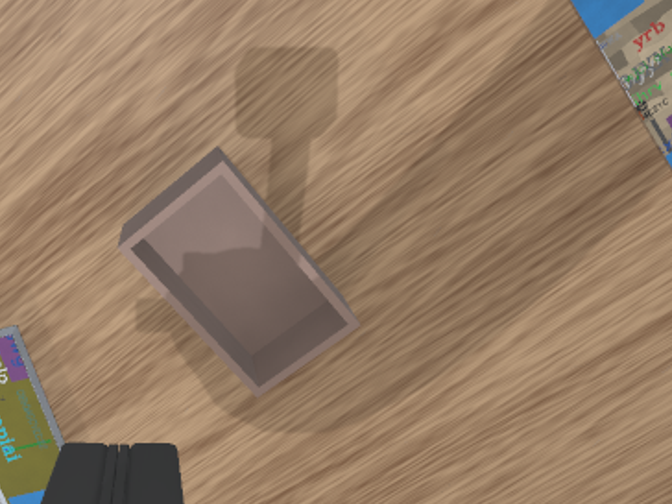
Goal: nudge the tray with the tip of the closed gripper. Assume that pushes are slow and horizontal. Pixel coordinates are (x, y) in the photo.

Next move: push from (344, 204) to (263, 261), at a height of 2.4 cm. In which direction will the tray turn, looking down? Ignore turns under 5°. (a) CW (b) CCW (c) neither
c

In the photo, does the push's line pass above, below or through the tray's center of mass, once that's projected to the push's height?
Through it

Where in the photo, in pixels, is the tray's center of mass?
(237, 270)

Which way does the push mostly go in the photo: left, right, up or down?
left
